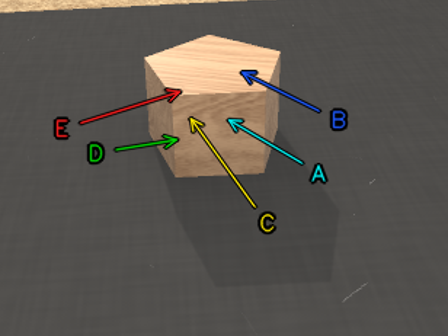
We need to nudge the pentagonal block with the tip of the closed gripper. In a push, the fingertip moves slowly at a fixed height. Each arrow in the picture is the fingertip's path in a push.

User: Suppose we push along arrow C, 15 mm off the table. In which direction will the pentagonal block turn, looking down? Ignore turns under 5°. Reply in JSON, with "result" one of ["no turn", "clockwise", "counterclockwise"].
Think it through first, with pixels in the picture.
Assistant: The push goes from (254, 207) to (191, 118).
In the picture, it goes mostly up.
The center of mass is at (214, 104). Projected to the push's height, it's at (214, 113).
The push's line passes left of the center of mass.
Pushing up, left of the center of mass, turns it clockwise.
Answer: {"result": "clockwise"}
